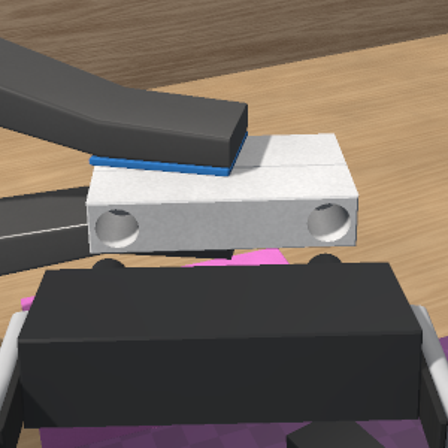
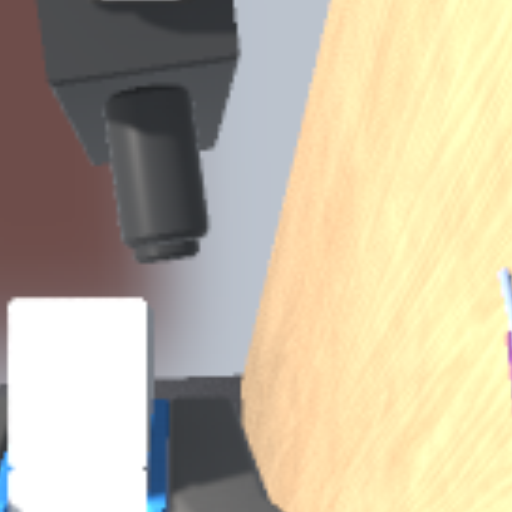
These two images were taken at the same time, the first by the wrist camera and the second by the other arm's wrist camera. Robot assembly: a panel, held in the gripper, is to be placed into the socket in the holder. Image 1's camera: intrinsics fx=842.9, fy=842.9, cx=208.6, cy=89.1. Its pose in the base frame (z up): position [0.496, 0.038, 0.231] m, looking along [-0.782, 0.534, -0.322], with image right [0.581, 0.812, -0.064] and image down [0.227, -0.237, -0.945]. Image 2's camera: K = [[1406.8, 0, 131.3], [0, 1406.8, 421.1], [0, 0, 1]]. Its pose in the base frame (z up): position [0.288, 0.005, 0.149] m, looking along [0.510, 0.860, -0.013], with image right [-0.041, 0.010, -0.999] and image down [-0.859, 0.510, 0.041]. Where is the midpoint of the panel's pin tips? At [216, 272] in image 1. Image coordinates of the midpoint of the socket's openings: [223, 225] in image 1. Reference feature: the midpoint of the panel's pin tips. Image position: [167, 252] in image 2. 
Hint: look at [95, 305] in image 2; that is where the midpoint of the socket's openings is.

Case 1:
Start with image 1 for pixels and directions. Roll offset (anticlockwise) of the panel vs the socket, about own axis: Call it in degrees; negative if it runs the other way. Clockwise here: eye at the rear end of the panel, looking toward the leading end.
0
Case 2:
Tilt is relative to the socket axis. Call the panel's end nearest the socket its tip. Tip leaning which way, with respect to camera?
Away from the camera.
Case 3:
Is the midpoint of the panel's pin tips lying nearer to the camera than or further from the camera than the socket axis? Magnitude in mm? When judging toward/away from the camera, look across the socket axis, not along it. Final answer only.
further, 7.3 mm
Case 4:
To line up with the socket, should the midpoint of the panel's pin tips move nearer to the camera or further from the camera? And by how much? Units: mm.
nearer, 7.3 mm
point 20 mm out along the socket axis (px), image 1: [227, 282]
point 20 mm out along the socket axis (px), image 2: [95, 109]
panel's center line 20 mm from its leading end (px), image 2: [140, 54]
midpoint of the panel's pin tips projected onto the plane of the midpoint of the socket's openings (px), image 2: [167, 305]
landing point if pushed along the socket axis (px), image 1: [216, 257]
